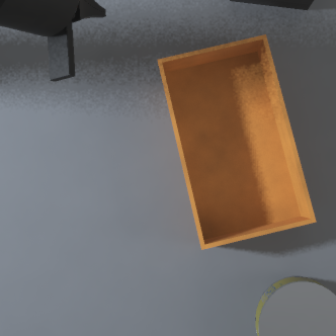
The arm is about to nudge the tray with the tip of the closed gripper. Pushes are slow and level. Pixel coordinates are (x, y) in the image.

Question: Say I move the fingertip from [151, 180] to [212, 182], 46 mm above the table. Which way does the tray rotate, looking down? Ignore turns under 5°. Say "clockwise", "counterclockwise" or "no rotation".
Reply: counterclockwise
